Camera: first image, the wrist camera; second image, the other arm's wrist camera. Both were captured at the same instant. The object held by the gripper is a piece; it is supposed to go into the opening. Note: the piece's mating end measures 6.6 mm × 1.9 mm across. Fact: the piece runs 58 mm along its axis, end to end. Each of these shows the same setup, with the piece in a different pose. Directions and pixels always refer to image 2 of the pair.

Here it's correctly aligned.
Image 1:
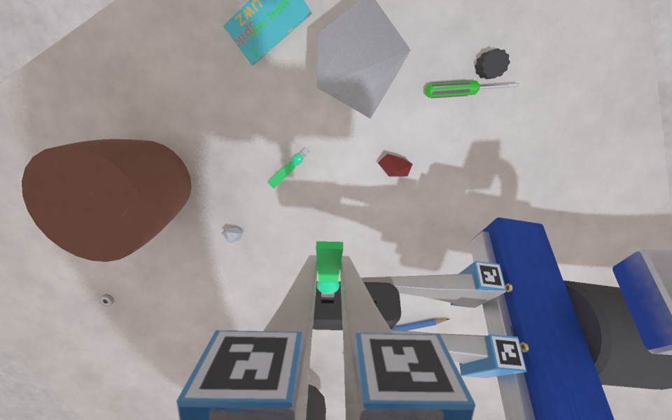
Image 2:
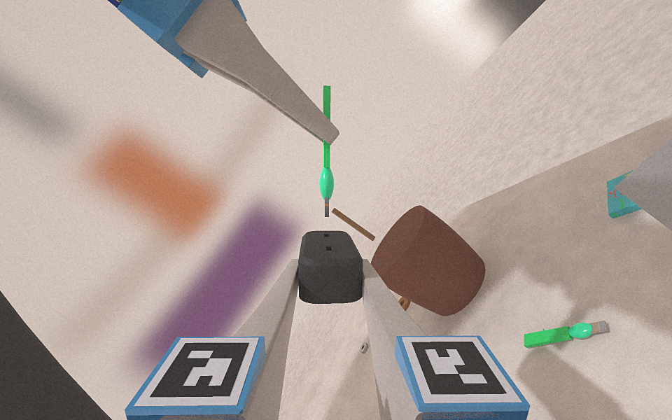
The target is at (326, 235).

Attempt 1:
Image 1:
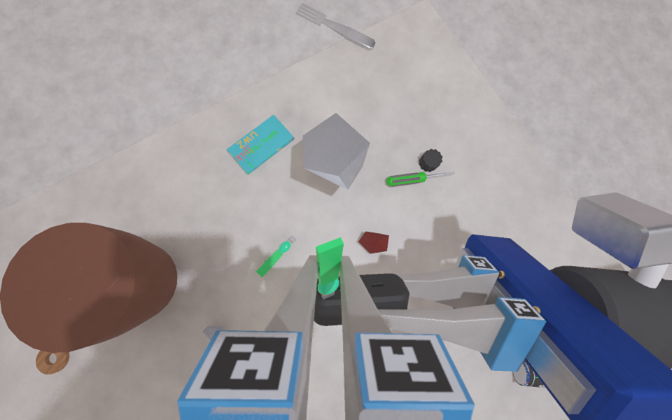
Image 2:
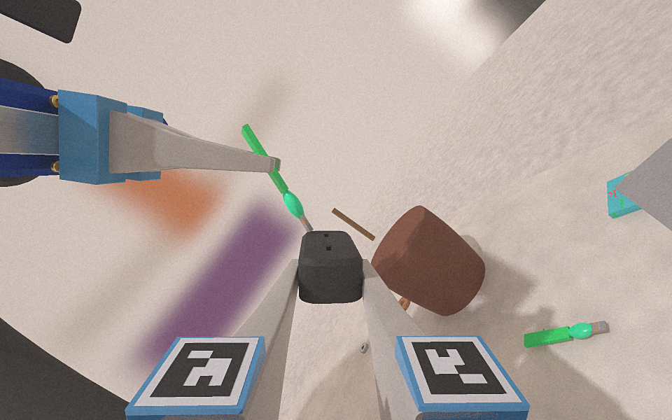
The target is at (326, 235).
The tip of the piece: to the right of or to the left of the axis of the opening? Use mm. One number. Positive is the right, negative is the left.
-7.9
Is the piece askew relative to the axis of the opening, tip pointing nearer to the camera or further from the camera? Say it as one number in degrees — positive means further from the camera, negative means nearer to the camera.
-3
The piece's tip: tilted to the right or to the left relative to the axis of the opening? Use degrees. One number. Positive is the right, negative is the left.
+32
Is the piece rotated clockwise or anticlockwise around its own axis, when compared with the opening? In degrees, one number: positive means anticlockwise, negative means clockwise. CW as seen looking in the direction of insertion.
+18
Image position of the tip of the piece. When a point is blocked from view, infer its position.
(310, 230)
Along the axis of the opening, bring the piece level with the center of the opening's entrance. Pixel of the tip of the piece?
(310, 233)
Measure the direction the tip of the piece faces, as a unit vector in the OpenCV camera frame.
[0.53, 0.84, 0.13]
